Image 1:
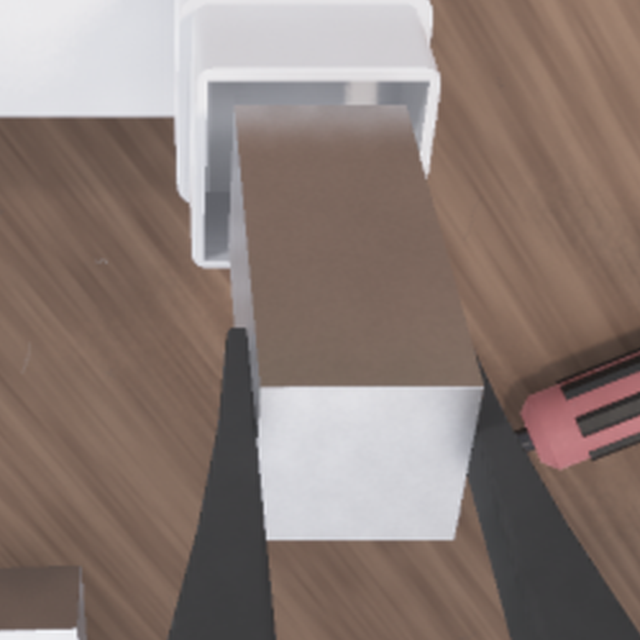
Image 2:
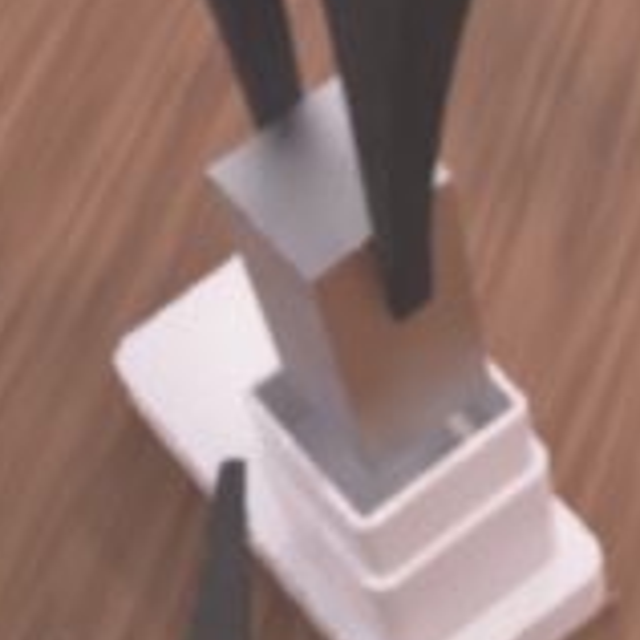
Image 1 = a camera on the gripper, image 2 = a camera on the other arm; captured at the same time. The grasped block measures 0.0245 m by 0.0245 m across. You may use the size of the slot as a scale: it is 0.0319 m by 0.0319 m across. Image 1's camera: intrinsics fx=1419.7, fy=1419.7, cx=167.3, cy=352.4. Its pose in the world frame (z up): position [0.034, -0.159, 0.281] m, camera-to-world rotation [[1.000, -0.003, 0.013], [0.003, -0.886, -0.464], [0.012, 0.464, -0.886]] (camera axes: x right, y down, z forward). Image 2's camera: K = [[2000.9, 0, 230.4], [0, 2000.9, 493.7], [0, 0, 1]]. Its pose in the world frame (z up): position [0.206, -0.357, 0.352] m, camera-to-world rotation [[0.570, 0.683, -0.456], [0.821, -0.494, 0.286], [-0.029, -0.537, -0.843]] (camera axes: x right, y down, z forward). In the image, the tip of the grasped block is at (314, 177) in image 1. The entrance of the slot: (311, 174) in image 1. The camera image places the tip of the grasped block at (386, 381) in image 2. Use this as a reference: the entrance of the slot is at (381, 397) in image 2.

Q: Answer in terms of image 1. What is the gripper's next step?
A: It's lined up and straight, so push it straight in.
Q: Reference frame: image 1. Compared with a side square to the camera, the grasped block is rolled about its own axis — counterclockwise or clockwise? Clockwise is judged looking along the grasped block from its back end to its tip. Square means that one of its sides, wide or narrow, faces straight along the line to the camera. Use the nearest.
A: clockwise
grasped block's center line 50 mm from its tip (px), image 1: (351, 404)
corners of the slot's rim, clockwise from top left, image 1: (207, 80), (430, 80), (405, 260), (202, 260)
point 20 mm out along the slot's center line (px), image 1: (324, 252)
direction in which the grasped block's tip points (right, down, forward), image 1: [-0.01, -0.64, 0.77]
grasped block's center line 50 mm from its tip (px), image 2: (339, 215)
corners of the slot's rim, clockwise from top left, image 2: (249, 391), (398, 280), (517, 404), (363, 521)
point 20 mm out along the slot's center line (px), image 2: (363, 338)
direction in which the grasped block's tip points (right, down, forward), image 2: [0.20, 0.42, 0.88]
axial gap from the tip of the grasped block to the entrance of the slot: 3.6 mm
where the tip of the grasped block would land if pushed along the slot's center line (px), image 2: (389, 391)
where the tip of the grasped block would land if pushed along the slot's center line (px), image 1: (311, 164)
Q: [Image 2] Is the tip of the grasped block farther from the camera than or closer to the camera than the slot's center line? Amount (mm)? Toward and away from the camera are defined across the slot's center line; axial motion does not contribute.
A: farther, 0.7 mm
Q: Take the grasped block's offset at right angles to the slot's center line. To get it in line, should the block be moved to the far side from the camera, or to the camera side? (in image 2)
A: To the camera side, 0.7 mm.
